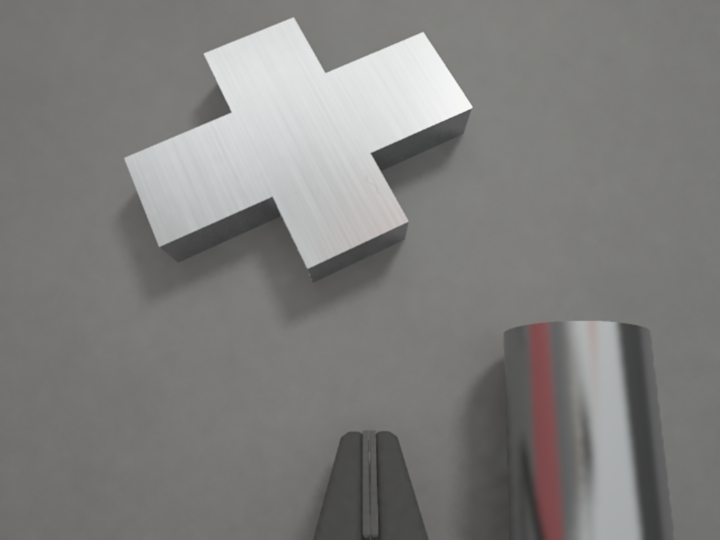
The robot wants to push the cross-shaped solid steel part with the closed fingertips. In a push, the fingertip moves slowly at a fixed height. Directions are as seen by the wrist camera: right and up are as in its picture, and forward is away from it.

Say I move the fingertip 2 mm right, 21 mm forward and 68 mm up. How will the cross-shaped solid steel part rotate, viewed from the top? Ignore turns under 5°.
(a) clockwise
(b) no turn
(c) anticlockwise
c

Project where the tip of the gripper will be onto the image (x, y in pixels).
(376, 176)

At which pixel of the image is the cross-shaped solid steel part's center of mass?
(303, 145)

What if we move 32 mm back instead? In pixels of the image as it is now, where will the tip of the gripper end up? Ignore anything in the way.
(372, 499)
